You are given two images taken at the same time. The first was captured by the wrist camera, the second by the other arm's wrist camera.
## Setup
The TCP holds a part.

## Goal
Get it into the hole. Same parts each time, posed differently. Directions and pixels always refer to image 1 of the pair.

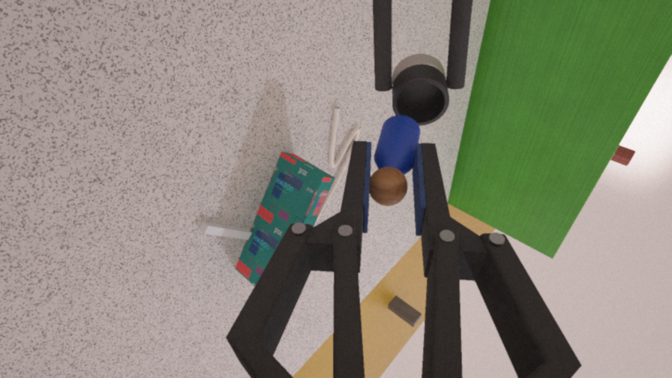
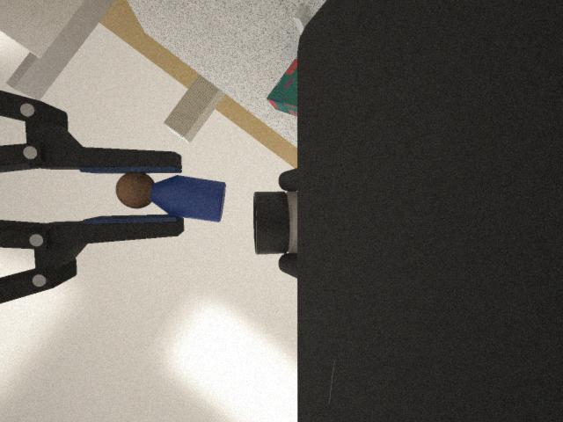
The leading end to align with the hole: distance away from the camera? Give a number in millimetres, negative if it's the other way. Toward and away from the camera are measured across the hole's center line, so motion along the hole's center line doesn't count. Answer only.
-4.2
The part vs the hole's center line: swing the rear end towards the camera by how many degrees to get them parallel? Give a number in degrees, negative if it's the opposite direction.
0
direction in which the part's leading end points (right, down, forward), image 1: [0.26, -0.72, 0.64]

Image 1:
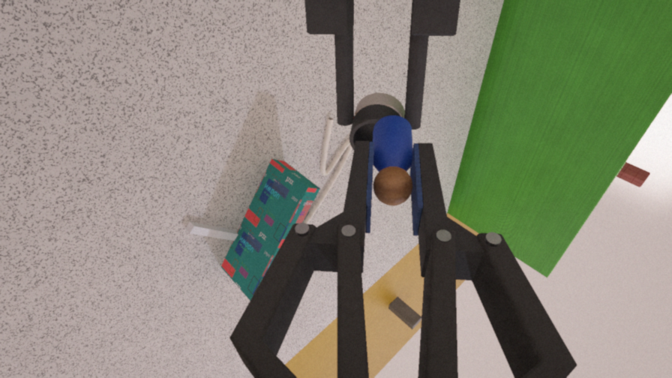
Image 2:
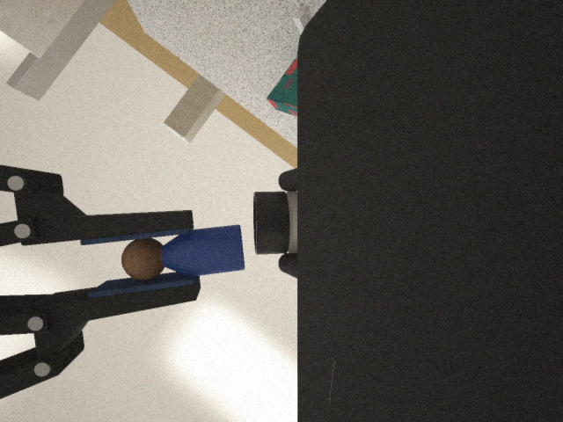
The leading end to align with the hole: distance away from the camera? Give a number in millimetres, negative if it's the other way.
12.2
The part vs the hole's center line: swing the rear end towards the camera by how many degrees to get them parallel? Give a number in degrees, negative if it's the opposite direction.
-1
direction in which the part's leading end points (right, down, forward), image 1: [0.09, -0.72, 0.69]
